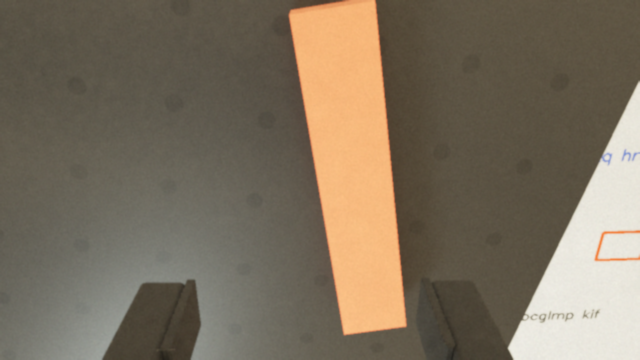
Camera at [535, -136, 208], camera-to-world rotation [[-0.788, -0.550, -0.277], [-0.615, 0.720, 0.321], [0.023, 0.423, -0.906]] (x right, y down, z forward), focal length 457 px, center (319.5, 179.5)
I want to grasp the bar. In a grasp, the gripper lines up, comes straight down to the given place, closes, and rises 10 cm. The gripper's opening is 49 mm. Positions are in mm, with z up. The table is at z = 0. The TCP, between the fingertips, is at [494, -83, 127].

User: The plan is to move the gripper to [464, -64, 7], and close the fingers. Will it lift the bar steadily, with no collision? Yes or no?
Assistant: No

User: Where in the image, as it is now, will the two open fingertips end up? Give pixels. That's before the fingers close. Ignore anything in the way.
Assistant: [284, 194] and [384, 193]

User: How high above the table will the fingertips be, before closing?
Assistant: 7 mm

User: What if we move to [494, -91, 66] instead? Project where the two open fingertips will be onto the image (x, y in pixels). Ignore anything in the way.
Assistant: [251, 166] and [395, 166]

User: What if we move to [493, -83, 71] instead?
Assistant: [237, 191] and [383, 191]

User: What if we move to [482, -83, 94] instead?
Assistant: [258, 247] and [424, 246]

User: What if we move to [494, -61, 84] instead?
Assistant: [192, 255] and [344, 254]

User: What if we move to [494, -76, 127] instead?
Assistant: [182, 321] and [397, 319]

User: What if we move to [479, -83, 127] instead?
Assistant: [254, 332] and [464, 330]
